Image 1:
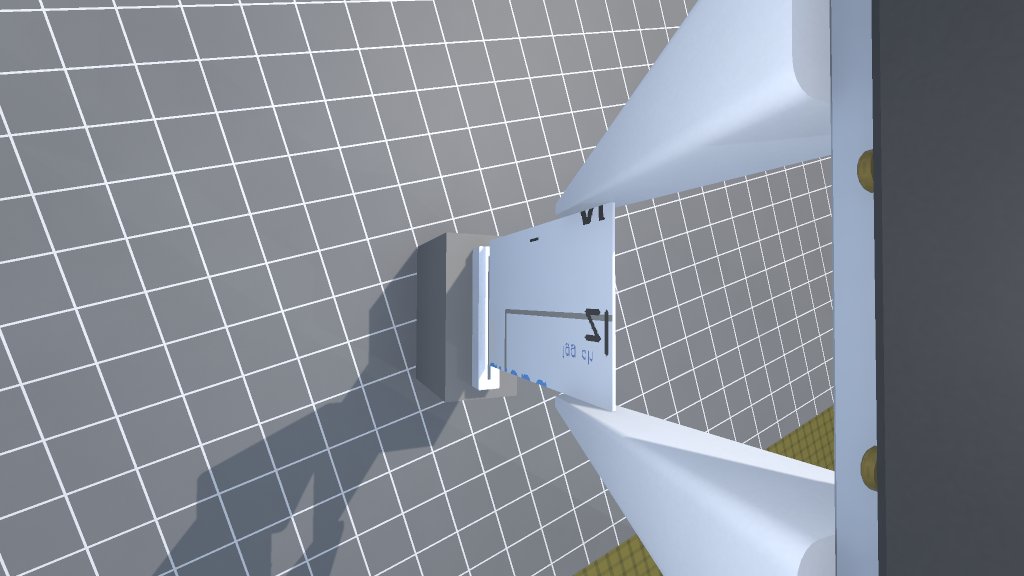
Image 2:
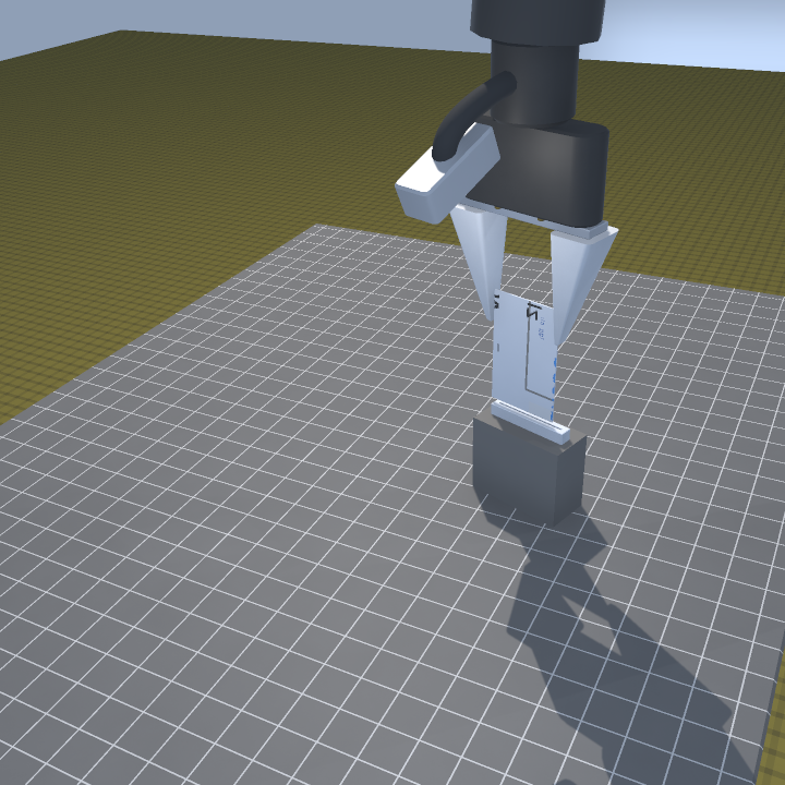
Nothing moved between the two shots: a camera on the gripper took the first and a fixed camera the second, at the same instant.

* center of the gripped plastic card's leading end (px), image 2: (521, 409)
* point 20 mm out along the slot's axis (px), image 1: (507, 320)
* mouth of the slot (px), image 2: (529, 415)
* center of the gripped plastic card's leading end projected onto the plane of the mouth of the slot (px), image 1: (487, 302)
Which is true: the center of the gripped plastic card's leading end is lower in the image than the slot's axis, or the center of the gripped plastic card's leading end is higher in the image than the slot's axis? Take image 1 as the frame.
higher
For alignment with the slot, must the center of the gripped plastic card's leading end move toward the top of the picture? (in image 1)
no
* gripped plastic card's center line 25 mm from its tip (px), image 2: (523, 378)
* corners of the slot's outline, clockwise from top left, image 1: (488, 258), (491, 258), (490, 377), (487, 377)
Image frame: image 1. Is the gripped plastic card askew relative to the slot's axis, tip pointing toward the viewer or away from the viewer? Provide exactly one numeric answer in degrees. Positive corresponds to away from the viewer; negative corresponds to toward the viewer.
-0.8
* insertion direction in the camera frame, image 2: [0.03, 0.86, 0.51]
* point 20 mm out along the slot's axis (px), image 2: (530, 391)
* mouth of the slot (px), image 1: (489, 317)
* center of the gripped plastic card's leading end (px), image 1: (490, 302)
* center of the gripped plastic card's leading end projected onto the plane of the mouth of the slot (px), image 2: (521, 412)
